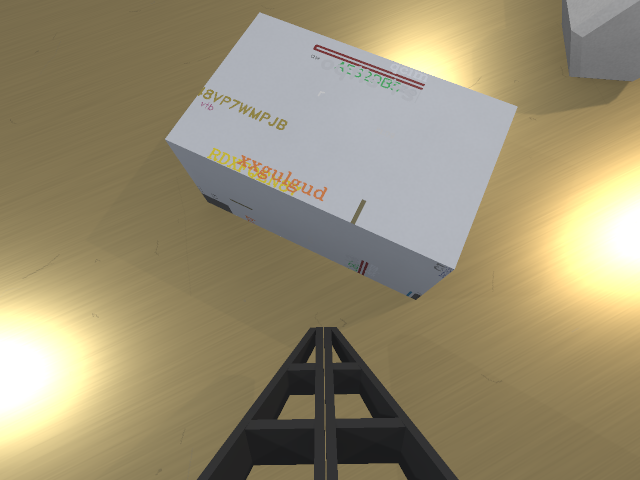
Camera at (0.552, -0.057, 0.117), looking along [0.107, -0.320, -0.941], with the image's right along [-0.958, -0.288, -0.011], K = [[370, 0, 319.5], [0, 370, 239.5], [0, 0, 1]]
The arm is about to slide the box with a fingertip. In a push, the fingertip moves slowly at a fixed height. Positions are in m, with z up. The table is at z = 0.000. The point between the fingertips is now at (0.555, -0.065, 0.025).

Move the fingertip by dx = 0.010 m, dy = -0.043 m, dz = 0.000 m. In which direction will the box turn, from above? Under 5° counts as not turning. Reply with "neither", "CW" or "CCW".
neither

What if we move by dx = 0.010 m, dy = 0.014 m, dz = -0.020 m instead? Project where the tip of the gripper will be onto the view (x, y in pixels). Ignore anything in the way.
(275, 377)

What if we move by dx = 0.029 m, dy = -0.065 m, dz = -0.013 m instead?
(296, 125)

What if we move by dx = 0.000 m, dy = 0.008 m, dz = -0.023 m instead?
(315, 369)
